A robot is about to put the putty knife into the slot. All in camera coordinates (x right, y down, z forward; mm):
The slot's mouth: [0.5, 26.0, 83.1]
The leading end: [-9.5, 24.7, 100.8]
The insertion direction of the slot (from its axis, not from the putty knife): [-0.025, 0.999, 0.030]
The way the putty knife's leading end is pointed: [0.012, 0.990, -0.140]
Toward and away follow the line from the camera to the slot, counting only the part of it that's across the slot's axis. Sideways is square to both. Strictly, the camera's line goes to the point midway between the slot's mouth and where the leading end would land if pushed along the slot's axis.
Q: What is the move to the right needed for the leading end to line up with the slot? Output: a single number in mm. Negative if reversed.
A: 9.3
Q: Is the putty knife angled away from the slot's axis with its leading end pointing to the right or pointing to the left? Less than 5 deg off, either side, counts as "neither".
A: neither
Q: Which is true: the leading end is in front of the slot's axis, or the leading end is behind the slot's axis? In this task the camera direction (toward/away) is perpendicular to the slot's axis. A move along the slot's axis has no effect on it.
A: Behind
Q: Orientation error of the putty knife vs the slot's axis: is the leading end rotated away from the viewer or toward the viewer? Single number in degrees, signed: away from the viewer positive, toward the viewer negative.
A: -10
